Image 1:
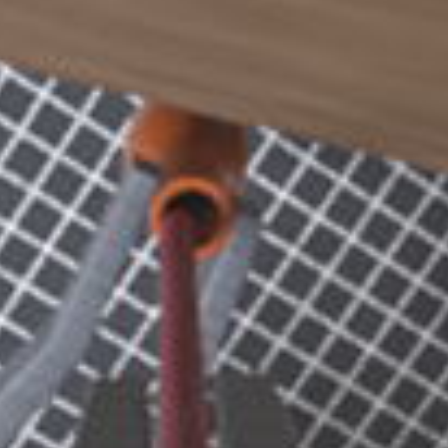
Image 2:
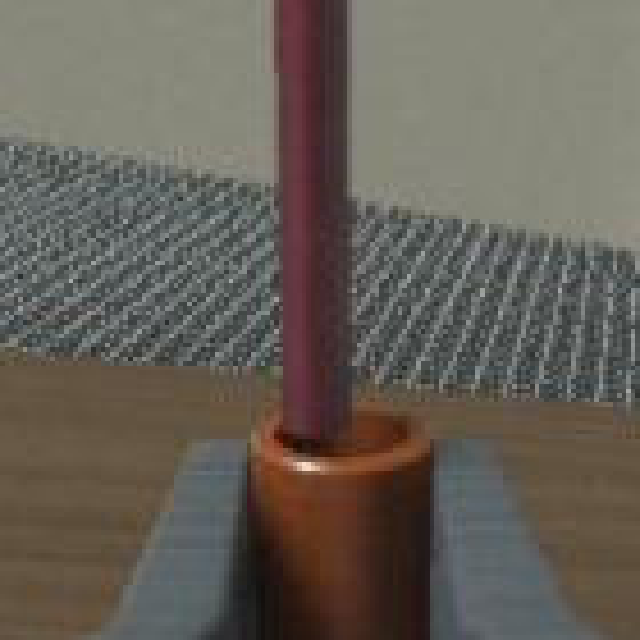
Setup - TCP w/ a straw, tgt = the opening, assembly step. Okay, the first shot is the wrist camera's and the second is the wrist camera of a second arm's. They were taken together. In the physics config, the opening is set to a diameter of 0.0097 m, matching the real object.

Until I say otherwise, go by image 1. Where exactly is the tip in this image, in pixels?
(176, 226)
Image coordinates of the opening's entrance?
(191, 219)
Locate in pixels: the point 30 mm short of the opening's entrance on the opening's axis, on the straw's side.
(194, 263)
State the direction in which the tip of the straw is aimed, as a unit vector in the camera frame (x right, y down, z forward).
[0.03, -0.21, 0.98]
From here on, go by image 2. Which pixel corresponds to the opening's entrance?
(342, 433)
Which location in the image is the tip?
(316, 424)
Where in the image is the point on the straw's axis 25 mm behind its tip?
(312, 62)
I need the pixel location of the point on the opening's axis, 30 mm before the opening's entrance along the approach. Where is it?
(340, 1)
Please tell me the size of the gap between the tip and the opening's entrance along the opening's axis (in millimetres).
1.3 mm
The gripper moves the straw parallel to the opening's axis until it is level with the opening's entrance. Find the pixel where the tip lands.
(316, 441)
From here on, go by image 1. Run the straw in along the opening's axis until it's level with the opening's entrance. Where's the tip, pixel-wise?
(176, 224)
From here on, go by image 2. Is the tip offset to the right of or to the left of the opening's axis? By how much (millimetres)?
Left, 1.8 mm
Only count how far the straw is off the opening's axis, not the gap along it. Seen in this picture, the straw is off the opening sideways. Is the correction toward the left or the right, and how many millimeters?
Toward the right, 1.8 mm
